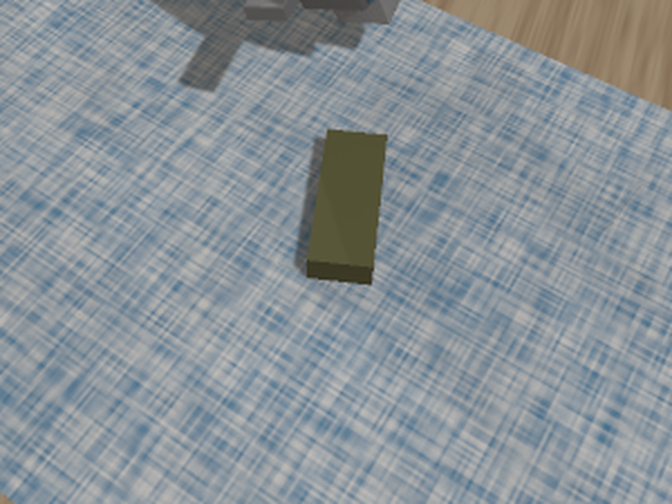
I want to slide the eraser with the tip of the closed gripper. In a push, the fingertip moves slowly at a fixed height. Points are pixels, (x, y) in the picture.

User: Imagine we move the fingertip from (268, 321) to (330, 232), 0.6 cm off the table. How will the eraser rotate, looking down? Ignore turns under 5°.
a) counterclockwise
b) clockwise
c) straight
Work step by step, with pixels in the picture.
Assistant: In the picture, it goes mostly up.
The center of mass is at (348, 204).
The push's line passes through the center of mass.
Pushing up, through the center of mass, slides it with almost no turn.
Answer: c
